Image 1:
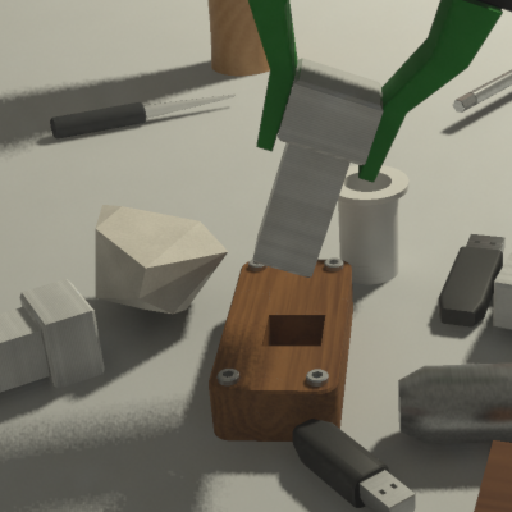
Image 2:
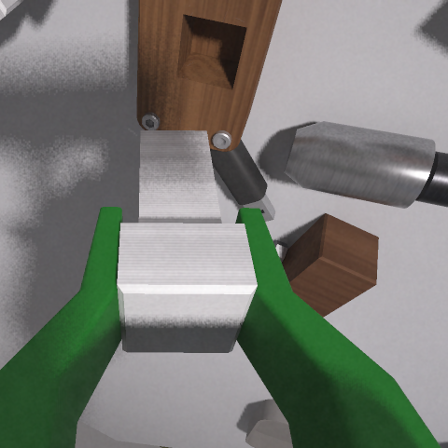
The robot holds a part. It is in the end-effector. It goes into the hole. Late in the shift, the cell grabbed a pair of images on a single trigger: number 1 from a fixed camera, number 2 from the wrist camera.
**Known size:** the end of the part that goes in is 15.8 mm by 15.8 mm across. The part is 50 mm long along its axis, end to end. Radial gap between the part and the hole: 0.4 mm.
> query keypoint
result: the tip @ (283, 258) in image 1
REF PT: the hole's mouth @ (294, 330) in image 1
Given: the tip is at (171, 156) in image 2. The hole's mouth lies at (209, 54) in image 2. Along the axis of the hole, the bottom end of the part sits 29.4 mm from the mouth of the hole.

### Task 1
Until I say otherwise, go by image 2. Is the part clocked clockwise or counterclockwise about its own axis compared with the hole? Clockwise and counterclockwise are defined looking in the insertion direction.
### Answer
Counterclockwise
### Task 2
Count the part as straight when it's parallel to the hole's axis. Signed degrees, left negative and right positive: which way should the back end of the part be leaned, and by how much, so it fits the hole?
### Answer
-17°
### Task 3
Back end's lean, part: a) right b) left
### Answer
a
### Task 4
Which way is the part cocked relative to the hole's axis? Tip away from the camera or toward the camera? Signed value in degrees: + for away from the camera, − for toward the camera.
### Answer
+11
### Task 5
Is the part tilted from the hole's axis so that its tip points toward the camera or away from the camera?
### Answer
Away
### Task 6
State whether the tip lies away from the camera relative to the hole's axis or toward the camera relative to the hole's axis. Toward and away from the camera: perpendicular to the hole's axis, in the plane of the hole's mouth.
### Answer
Away
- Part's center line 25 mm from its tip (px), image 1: (310, 173)
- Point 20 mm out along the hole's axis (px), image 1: (290, 268)
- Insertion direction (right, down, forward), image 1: [0.03, 0.86, 0.52]
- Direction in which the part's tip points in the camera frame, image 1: [-0.30, 0.85, 0.43]
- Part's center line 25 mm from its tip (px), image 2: (175, 226)
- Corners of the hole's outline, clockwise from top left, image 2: (183, 14), (247, 27), (232, 90), (176, 76)
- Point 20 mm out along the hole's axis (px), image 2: (188, 94)
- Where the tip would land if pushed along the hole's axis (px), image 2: (202, 93)
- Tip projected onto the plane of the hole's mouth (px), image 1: (289, 352)
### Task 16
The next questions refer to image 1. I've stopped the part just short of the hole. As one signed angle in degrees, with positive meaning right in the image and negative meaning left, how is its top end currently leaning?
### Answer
20°
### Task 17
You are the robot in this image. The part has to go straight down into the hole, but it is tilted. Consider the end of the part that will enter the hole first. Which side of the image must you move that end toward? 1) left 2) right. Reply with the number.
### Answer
2
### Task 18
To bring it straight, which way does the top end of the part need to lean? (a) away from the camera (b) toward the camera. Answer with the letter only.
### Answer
b
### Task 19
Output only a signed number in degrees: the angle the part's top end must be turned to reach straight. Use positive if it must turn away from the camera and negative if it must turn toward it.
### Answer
-3
